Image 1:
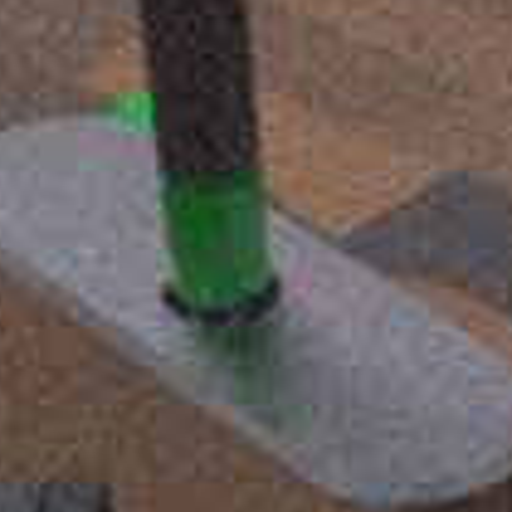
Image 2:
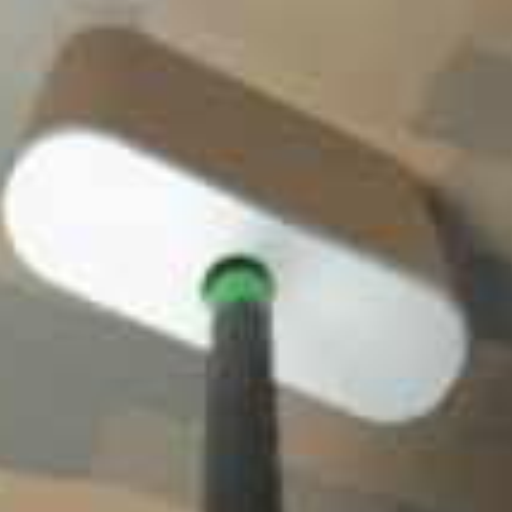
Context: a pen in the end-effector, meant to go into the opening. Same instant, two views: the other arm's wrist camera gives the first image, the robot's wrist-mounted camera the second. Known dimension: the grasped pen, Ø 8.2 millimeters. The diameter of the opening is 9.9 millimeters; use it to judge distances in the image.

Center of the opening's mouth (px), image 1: (221, 290)
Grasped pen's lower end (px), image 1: (221, 285)
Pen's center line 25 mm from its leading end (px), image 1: (193, 12)
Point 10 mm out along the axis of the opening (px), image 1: (210, 186)
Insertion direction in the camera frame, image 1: [0.01, 0.75, 0.67]
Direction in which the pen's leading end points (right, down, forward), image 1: [0.01, 0.75, 0.67]
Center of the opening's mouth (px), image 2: (236, 290)
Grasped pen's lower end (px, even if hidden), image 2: (240, 298)
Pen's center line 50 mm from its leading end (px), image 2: (241, 451)
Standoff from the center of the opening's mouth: 1.1 mm
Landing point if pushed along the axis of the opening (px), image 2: (240, 295)
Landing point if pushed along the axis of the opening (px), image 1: (222, 296)
